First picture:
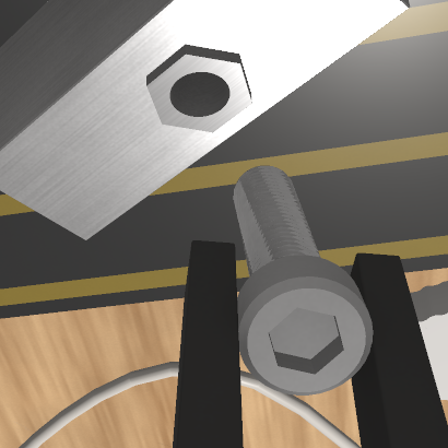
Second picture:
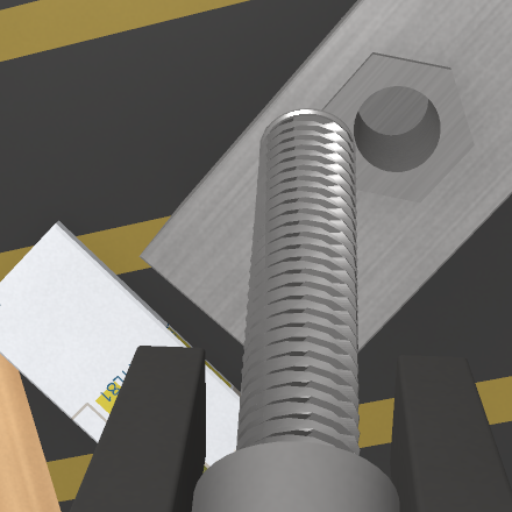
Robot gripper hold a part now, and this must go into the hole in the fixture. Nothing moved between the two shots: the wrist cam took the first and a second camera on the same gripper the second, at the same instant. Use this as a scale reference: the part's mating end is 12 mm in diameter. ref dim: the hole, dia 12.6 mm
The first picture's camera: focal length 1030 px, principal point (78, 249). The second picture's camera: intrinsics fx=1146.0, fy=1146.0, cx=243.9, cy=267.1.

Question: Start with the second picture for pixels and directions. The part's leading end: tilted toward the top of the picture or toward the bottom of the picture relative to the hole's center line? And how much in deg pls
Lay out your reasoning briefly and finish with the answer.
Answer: Leading end at (307, 144)
50 mm back along its center line: (297, 470)
If it were straight, that would be at (275, 237)
The difference has a component of 254.9 px toward the bottom of the picture
At about 10.8 px/mm, that's 254.9 / 10.8 = 23.6 mm
Its rear end leans asin(23.6 / 50) = 28° that way, so its leading end points toward the top of the picture
=> 28° up
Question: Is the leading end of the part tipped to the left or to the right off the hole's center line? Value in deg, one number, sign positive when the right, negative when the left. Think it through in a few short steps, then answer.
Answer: Leading end at (307, 144)
50 mm back along its center line: (297, 470)
If it were straight, that would be at (275, 237)
The difference has a component of 19.3 px to the right
At about 11.4 px/mm, that's 19.3 / 11.4 = 1.7 mm
Its rear end leans asin(1.7 / 50) = 2° that way, so its leading end points to the left
=> -2
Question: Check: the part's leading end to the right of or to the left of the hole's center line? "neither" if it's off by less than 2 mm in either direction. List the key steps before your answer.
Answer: Leading end at (307, 144), hole at (396, 129)
Gap along the axis ≈ 26.2 mm
Pushed straight in, it lands at (317, 117)
Its miss has a component of 79.8 px to the left
Scale that way ≈ 6.88 px/mm
Offset = 79.8 / 6.88 = 11.6 mm
=> Left
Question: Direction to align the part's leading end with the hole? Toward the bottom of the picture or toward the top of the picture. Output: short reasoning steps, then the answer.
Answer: Leading end at (307, 144), hole at (396, 129)
Gap along the axis ≈ 26.2 mm
Pushed straight in, it lands at (317, 117)
Its miss has a component of 10.7 px toward the top of the picture
Scale that way ≈ 6.84 px/mm
Offset = 10.7 / 6.84 = 1.6 mm
=> Down
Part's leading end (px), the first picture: (263, 193)
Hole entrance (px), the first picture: (199, 94)
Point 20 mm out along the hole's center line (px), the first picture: (203, 163)
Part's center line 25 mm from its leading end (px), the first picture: (277, 240)
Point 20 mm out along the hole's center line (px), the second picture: (400, 151)
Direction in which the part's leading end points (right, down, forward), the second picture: [0.06, -0.68, 0.73]
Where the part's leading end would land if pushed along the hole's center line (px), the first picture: (254, 101)
